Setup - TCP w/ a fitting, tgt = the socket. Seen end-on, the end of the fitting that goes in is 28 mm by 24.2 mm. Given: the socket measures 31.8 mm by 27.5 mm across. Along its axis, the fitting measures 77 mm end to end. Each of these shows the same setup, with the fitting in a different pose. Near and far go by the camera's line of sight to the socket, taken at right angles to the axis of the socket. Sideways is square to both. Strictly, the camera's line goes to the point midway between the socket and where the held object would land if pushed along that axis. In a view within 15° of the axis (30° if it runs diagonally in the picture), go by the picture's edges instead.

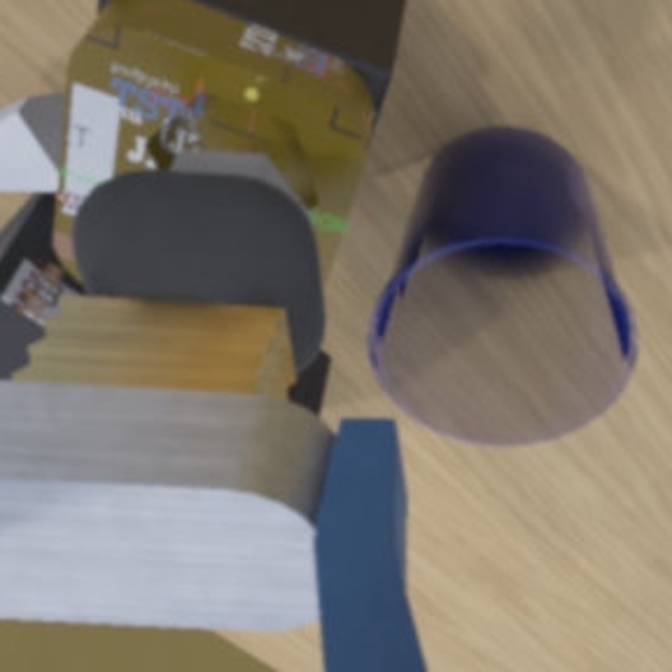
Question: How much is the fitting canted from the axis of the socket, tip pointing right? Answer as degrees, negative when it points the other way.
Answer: 2
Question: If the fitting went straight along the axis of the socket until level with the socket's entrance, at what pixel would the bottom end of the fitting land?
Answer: (247, 180)

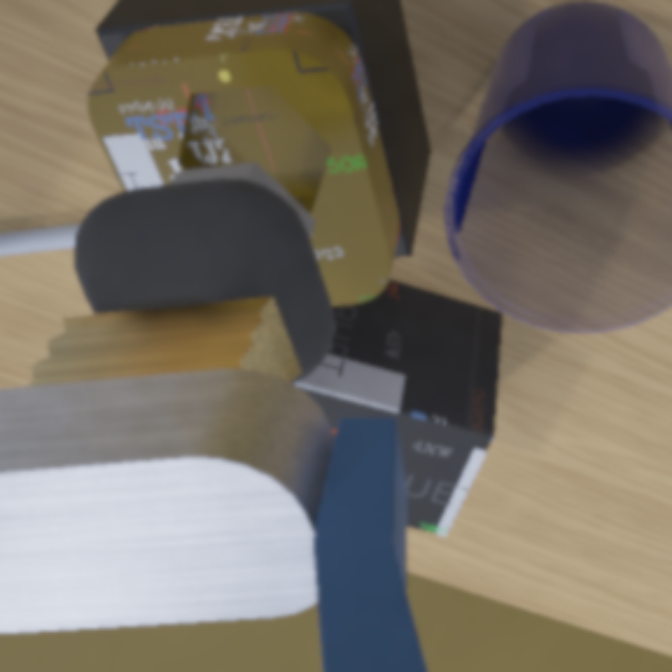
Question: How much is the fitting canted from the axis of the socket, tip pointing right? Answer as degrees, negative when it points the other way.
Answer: 2
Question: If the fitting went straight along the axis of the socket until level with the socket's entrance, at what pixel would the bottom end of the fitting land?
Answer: (271, 153)

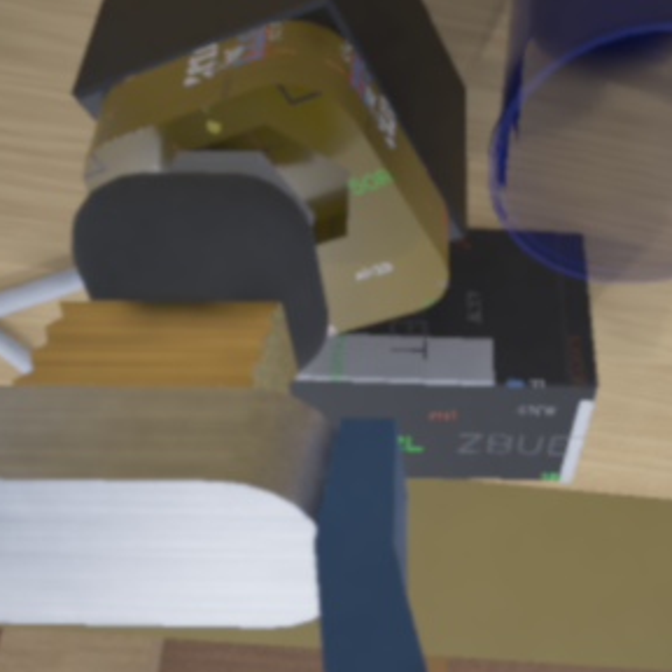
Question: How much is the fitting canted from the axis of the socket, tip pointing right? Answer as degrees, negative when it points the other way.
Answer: 7
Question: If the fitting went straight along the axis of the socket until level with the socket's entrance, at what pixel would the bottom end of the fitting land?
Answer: (239, 200)

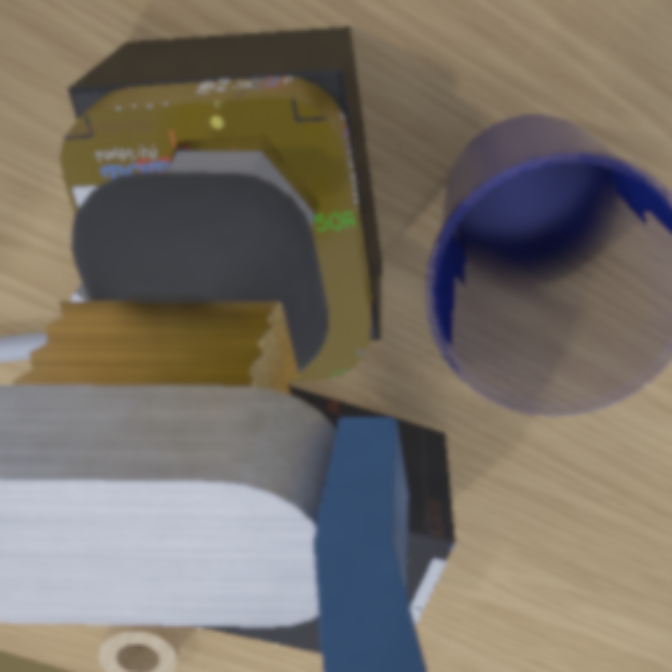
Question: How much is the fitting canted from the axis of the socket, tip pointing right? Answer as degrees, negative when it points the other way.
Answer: 1
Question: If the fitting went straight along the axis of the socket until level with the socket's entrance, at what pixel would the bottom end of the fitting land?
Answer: (246, 189)

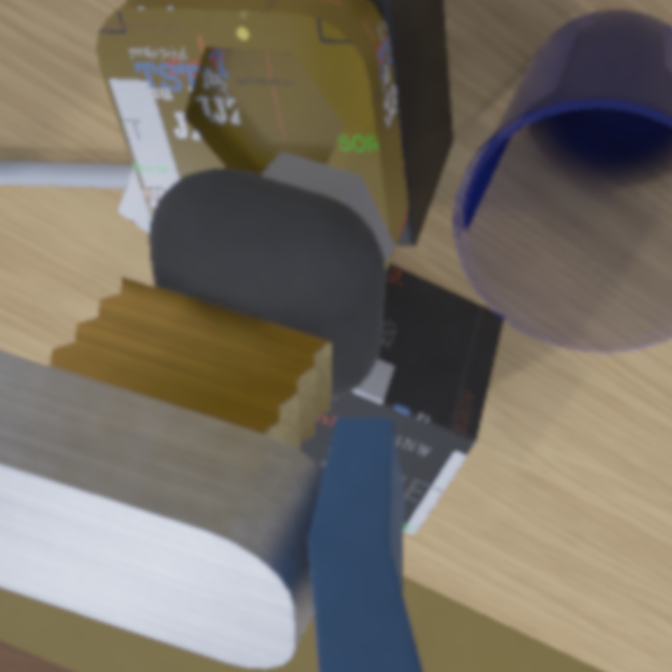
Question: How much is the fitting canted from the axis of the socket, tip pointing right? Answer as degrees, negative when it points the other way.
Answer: 7
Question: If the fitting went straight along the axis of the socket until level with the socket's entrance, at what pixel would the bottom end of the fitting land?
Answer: (354, 156)

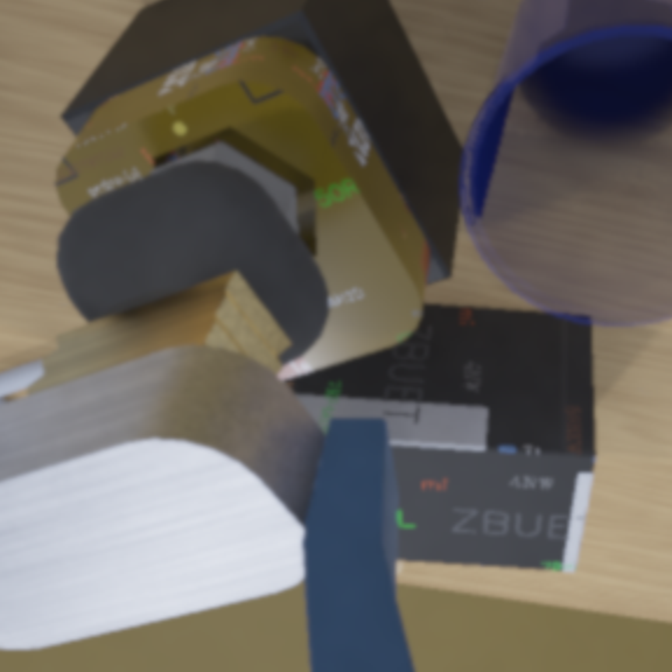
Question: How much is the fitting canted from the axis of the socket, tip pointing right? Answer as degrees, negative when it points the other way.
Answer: 0
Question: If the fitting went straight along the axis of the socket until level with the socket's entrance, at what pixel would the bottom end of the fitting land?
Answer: (230, 209)

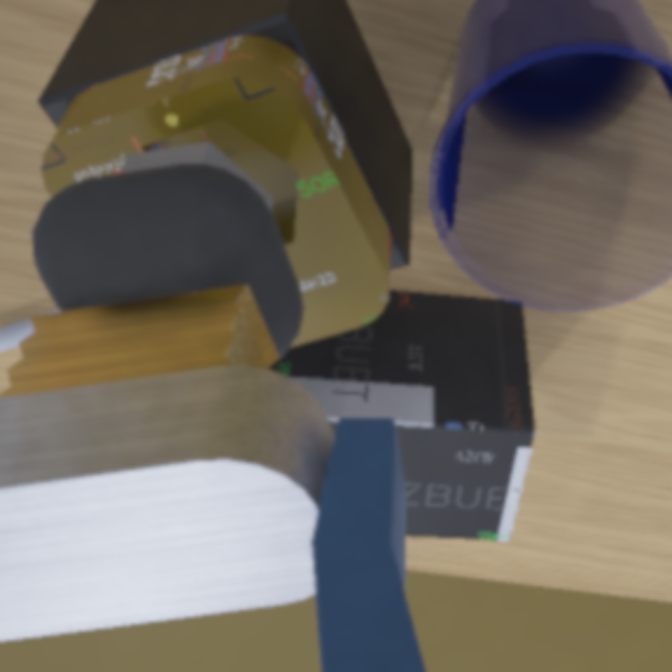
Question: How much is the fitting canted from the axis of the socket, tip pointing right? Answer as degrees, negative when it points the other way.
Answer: 0
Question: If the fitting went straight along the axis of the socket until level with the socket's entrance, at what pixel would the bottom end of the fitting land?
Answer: (207, 172)

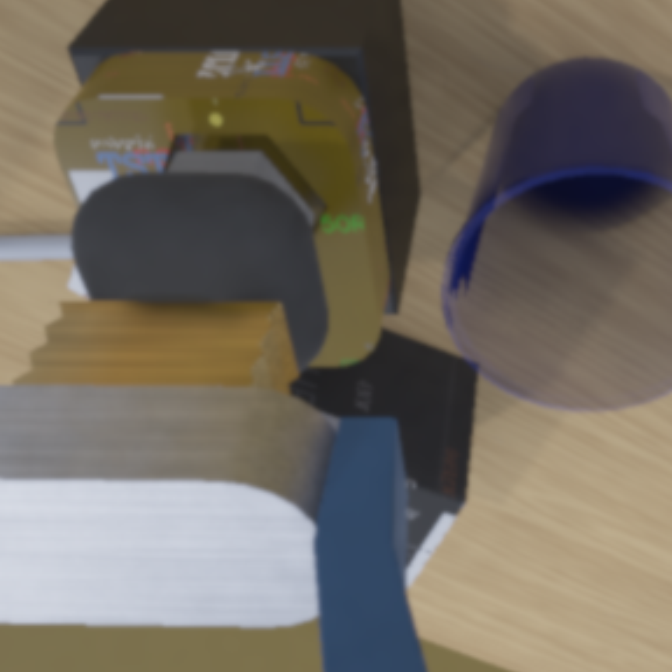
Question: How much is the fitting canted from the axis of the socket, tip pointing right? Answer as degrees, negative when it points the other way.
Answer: 0
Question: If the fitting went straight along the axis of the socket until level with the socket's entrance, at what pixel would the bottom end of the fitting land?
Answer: (239, 206)
